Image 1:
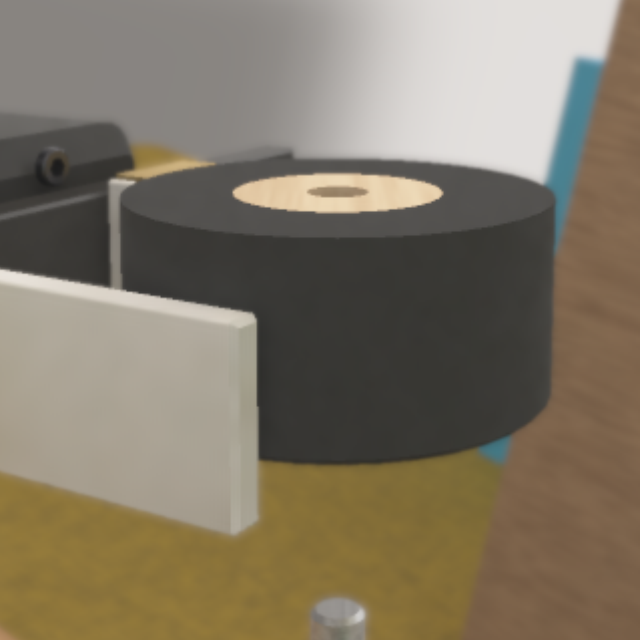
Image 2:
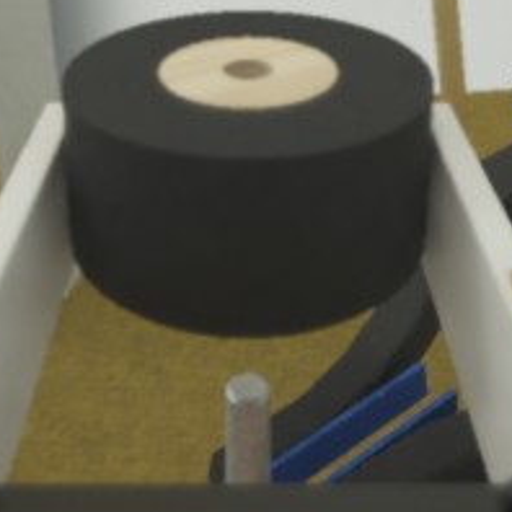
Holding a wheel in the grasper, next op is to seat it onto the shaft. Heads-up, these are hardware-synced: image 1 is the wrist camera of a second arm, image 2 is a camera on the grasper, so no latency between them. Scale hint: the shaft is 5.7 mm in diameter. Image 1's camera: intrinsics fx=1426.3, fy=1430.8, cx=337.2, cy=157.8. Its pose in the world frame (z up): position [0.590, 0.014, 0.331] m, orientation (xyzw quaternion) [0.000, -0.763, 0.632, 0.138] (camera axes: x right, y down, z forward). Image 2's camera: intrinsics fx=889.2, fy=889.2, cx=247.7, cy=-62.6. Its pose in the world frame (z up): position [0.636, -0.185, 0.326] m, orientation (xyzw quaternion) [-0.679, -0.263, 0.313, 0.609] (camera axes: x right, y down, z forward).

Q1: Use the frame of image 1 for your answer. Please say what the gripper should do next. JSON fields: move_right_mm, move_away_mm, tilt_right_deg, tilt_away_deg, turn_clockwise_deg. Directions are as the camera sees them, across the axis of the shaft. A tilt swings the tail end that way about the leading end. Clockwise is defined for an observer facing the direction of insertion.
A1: {"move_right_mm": 0.0, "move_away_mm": 0.0, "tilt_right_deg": 0, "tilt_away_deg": 0, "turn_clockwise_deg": 0}
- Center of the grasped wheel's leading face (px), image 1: (337, 390)
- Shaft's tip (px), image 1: (337, 608)
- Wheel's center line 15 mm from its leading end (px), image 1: (337, 242)
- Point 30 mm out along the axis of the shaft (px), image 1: (337, 321)
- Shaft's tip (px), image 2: (248, 386)
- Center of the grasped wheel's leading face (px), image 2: (248, 224)
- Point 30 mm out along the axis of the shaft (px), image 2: (248, 171)
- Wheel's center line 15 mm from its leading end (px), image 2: (248, 109)
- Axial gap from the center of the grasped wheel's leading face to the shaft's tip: 22.9 mm
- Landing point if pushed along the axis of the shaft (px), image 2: (248, 386)
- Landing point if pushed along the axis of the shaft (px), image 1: (337, 608)
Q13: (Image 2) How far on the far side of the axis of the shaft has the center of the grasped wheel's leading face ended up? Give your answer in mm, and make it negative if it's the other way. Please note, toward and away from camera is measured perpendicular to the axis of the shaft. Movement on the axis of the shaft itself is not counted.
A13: 0.0
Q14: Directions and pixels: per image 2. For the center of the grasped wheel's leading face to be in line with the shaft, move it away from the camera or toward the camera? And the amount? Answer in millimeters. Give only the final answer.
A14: 0.0 mm
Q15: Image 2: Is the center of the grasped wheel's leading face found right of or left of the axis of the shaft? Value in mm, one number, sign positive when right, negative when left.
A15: 0.0
